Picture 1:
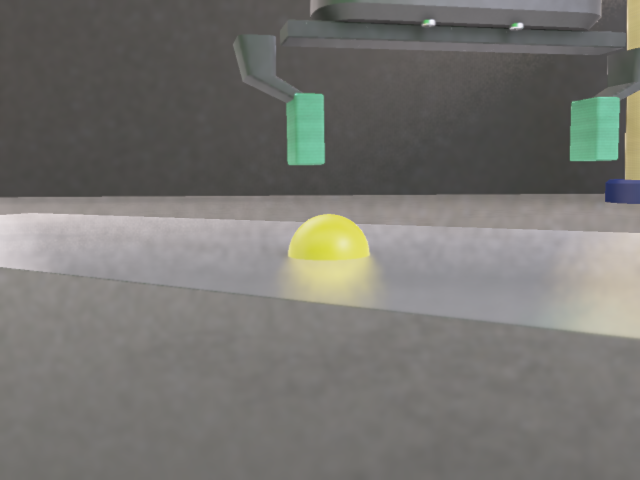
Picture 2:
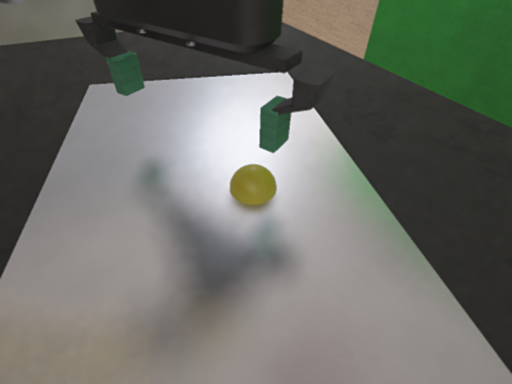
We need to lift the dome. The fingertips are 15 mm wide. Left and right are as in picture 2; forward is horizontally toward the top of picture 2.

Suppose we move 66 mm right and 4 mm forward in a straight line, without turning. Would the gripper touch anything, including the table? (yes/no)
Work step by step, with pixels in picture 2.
Path of the gripper's tip: (193, 113) to (295, 112)
Height above the table: 34 mm to 34 mm
Nothing is in the way.
Answer: no
